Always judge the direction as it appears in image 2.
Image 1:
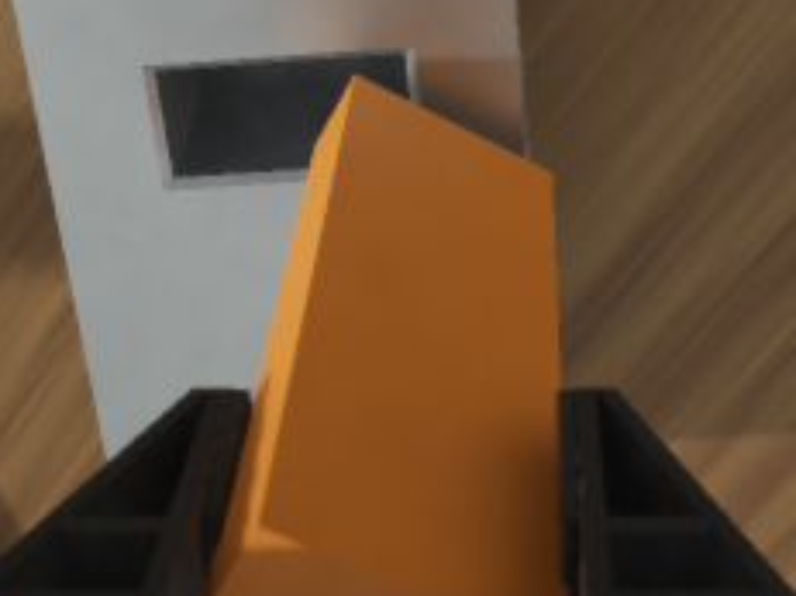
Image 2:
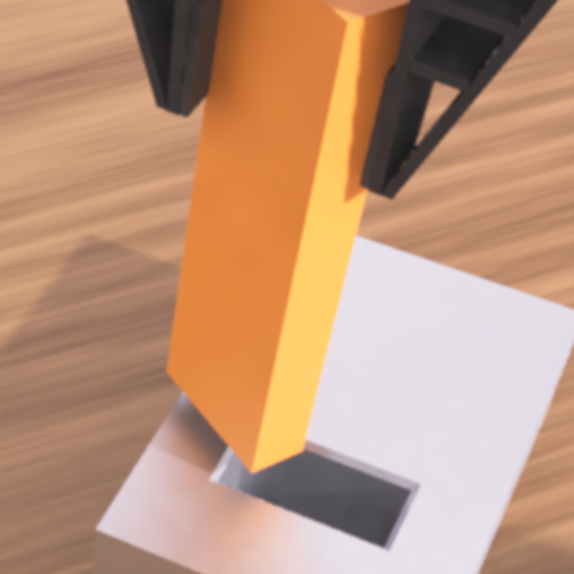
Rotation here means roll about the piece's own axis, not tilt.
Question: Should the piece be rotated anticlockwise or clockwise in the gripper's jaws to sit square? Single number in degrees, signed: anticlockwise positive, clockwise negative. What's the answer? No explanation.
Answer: 29
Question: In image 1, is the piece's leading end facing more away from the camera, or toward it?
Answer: Away
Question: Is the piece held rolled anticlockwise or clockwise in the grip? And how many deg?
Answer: 29° clockwise
